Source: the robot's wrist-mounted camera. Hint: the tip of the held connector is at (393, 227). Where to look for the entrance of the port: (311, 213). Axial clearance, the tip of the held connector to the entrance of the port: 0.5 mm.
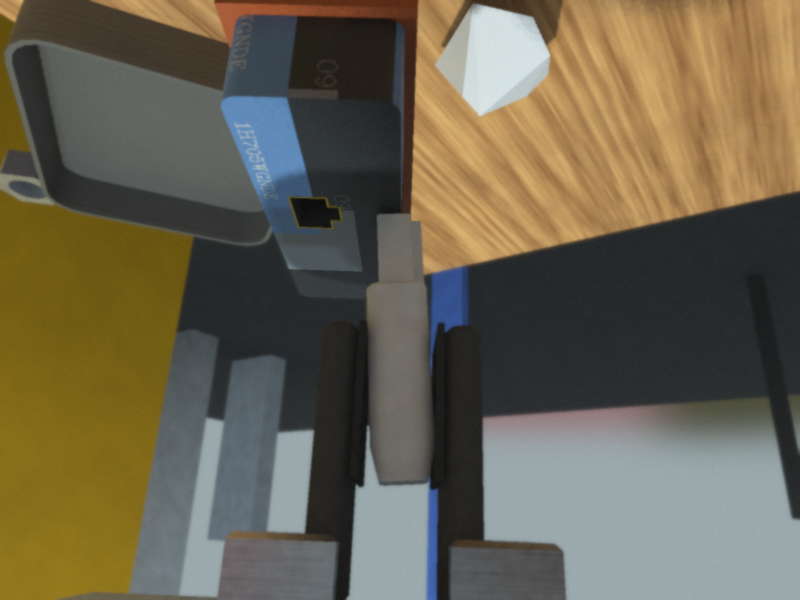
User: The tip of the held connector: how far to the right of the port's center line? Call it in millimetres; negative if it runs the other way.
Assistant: 16.9
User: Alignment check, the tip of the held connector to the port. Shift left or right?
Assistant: Left
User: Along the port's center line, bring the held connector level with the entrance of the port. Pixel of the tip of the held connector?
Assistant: (394, 224)
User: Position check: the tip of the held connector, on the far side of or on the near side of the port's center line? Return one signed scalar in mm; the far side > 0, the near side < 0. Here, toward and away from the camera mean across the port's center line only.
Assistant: 1.9
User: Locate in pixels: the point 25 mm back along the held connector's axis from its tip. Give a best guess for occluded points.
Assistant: (398, 342)
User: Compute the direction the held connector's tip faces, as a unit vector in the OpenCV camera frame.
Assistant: [-0.04, -0.93, 0.36]
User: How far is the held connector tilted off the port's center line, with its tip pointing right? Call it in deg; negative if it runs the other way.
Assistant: -4
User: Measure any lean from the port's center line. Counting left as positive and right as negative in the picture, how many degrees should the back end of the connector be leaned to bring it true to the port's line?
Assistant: 4°
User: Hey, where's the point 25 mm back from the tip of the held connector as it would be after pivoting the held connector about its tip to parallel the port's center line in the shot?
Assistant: (388, 342)
